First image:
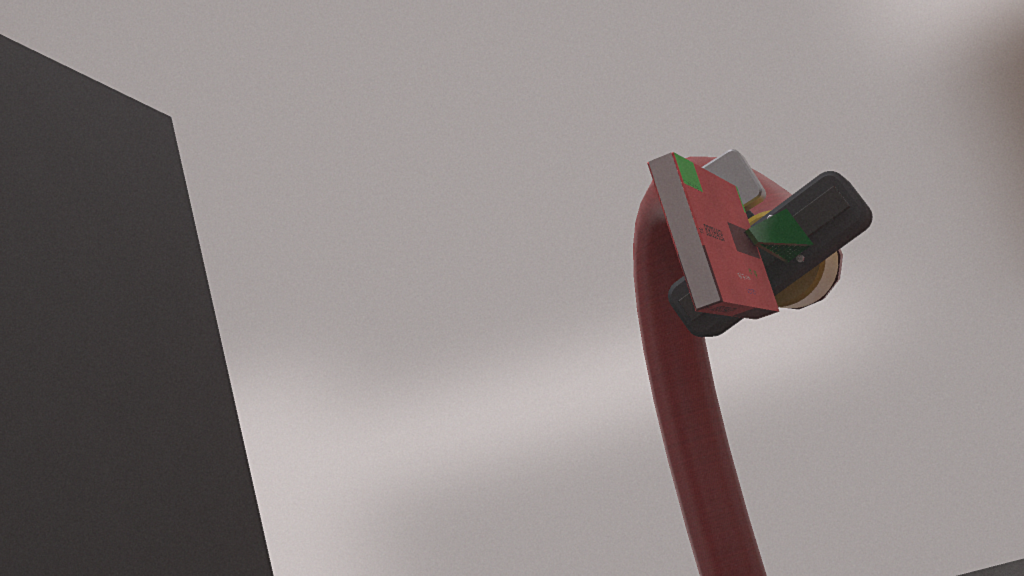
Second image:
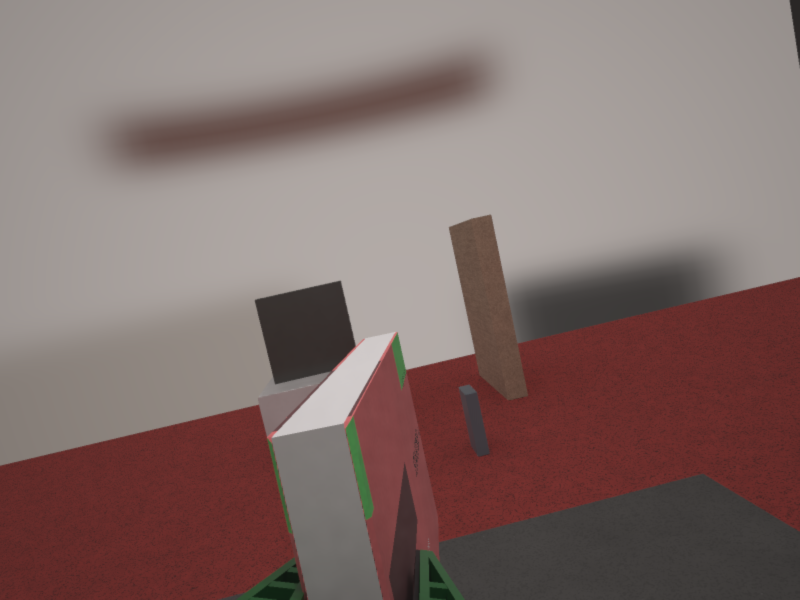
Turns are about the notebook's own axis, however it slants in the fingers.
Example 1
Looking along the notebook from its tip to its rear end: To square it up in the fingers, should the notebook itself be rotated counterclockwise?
Yes
